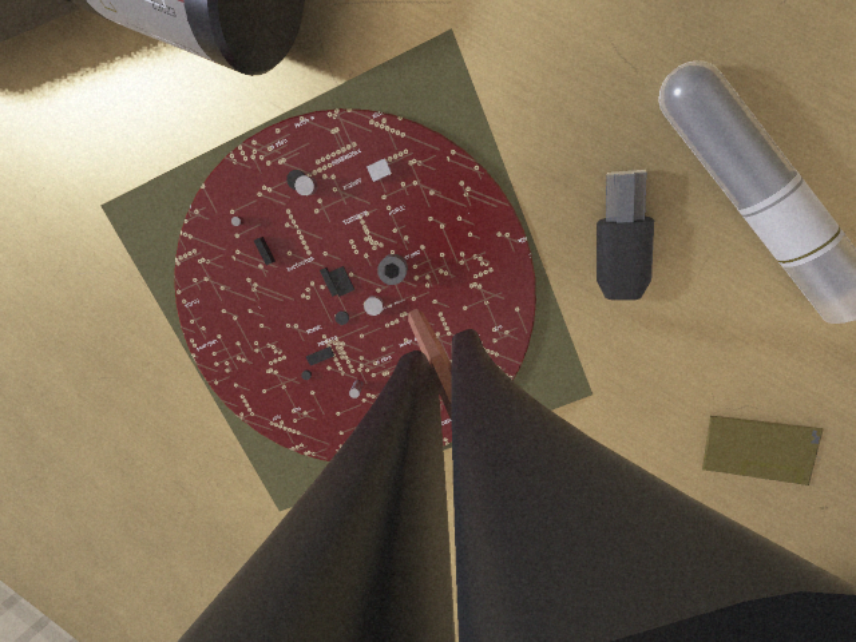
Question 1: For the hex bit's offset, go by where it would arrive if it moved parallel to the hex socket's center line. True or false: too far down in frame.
True

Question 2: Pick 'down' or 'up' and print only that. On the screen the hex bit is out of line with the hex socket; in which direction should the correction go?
up

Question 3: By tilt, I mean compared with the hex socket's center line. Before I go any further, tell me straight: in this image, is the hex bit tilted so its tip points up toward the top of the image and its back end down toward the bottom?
Yes

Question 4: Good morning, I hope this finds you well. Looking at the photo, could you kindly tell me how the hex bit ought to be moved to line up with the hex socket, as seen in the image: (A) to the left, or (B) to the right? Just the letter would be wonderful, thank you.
A

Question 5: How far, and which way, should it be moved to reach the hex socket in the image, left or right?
10.0 mm left

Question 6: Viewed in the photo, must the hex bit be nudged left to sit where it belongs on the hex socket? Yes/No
Yes

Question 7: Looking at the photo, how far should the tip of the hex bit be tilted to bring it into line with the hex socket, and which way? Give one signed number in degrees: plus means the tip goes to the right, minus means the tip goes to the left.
12°

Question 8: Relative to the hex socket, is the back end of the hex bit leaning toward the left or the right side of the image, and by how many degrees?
Toward the right side, 12 degrees

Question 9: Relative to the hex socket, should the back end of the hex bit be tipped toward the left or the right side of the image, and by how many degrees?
Toward the left side, 12 degrees
